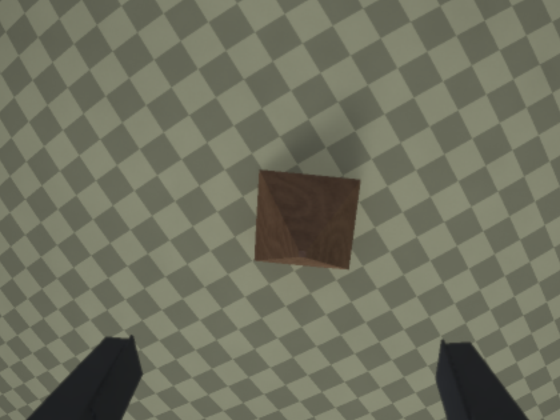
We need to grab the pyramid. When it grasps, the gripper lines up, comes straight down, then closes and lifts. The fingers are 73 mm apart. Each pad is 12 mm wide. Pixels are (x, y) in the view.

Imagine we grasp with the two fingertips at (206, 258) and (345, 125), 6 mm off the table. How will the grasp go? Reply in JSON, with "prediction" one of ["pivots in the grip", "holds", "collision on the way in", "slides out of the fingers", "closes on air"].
{"prediction": "slides out of the fingers"}
